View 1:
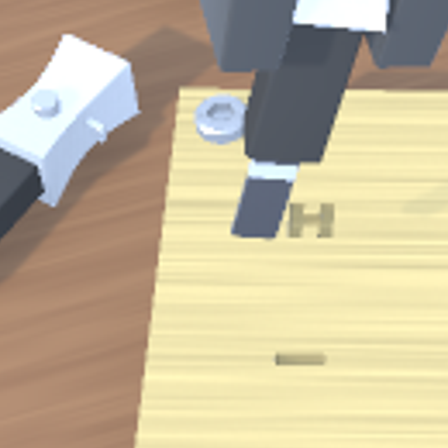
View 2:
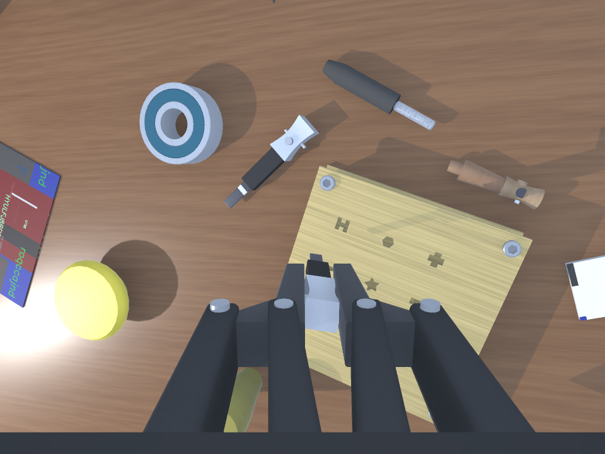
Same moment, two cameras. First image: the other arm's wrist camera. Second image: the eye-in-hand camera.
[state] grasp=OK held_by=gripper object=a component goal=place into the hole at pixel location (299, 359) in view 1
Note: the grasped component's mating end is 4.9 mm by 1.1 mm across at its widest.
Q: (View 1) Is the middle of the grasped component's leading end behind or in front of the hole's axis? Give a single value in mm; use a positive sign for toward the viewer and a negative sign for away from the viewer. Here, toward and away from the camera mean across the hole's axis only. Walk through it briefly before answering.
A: View 1: leading end at (253, 234), hole at (299, 359)
View 2: leading end at (315, 255), hole at (327, 267)
Let g be the gap along the axis, d the offset away from view 1's camera, and s the offset to the right in view 1
s ≈ -3.2 mm
In view 1 it looks 13.6 mm out along the axis: 0.59 g + 0.8 d + 0.01 s = 13.6
In view 2 it looks -0.6 mm out along the axis: 0.33 g - 0.82 d - 0.47 s = -0.6
Solving: g = 12.7 mm, d = 7.7 mm
Answer: -7.7

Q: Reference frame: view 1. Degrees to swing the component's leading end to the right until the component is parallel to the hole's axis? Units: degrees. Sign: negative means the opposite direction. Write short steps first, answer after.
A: Leading end at (253, 234)
30 mm back along its center line: (314, 35)
If it were straight, that would be at (225, 28)
The difference has a component of 87.7 px to the right
At about 10.65 px/mm, that's 87.7 / 10.65 = 8.2 mm
Its tail end leans asin(8.2 / 30) = 16° that way, so its leading end points to the left
Answer: 16

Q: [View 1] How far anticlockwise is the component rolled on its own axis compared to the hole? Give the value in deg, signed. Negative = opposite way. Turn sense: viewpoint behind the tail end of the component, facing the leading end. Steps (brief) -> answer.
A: Across its leading end, its midline runs from (230, 232) to (275, 235)
Matched to the hole, that would run from (230, 229) to (275, 238)
So it's rolled about 9° anticlockwise
Answer: 9

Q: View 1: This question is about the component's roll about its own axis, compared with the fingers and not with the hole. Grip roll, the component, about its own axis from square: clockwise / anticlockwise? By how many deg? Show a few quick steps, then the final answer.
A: Across its leading end, its midline runs from (230, 232) to (275, 235)
Square in the fingers, that would run from (231, 235) to (275, 233)
So it's rolled about 9° clockwise
Answer: clockwise, 9°
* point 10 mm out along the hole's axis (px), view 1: (293, 302)
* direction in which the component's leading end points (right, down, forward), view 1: [-0.25, 0.50, 0.83]
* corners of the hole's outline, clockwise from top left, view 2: (322, 263), (334, 267), (332, 271), (320, 266)
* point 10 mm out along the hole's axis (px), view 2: (322, 273)
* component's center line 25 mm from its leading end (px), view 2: (318, 277)
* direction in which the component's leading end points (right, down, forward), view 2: [0.00, -0.24, 0.97]
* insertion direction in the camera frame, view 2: [0.27, -0.16, 0.95]
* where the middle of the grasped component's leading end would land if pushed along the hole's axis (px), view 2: (322, 248)
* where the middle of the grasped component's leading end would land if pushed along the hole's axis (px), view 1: (263, 307)

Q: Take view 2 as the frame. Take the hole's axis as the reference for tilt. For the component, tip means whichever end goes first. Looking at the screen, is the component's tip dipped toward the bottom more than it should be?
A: No

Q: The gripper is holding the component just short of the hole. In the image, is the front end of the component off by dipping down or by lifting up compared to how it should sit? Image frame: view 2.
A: up
